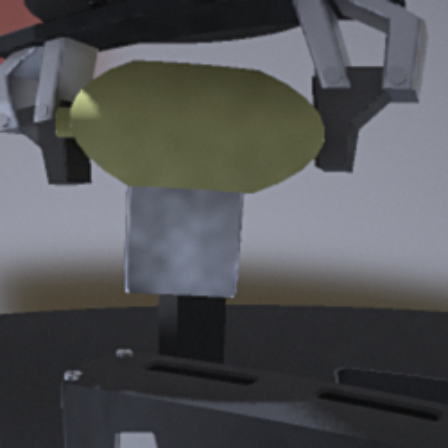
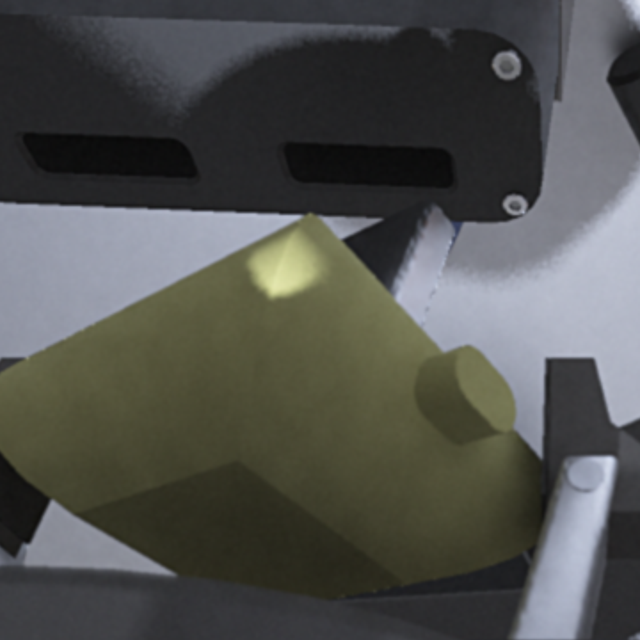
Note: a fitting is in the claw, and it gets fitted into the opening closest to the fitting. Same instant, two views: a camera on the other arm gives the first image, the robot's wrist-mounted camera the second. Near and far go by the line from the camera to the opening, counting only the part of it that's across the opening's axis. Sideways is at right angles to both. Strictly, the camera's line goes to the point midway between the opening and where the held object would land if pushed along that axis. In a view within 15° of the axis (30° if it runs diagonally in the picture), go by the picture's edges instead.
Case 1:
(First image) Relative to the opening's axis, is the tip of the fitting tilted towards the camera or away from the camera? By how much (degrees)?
2° away
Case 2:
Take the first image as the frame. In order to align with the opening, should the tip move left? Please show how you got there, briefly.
Tip at (179, 292), opening at (199, 372)
Gap along the axis ≈ 22.6 mm
Pushed straight in, it lands at (178, 369)
Its miss has a component of 21.4 px left
Scale that way ≈ 3.47 px/mm
Offset = 21.4 / 3.47 = 6.2 mm
=> no
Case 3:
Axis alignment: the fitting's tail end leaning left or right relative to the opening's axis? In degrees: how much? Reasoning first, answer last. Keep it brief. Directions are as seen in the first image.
Tip at (179, 292)
50 mm back along its center line: (189, 114)
If it were straight, that would be at (180, 115)
The difference has a component of 8.5 px right
At about 3.78 px/mm, that's 8.5 / 3.78 = 2.2 mm
Its tail end leans asin(2.2 / 50) = 3° that way, so its tip points left
=> 3° right
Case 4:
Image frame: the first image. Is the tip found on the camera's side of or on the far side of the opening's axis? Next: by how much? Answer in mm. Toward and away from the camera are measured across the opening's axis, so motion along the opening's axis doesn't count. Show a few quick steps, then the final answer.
The first image: tip at (179, 292), opening at (199, 372)
The second image: tip at (376, 243), opening at (368, 169)
Let g be the gap along the axis, d the offset away from the first image's camera, and s the offset to the right in the first image
s ≈ -6.2 mm
In the first image it looks 22.4 mm out along the axis: 0.96 g + 0.27 d + 0.01 s = 22.4
In the second image it looks 5.7 mm across the axis (right is positive): 0.79 d - 0.62 s = 5.7
Solving: g = 22.7 mm, d = 2.3 mm
=> 2.3 mm to the far side
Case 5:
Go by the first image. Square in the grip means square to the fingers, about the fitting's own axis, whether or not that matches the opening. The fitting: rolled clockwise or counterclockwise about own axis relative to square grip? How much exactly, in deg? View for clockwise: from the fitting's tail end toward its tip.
30° counterclockwise
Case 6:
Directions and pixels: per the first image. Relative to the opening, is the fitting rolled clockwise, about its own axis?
no
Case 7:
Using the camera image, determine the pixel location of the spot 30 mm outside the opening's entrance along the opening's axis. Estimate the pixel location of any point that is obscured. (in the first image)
(202, 267)
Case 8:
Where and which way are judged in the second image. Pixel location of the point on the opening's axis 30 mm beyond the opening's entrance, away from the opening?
(329, 271)
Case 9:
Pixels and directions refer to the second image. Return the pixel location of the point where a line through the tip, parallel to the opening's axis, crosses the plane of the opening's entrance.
(401, 168)
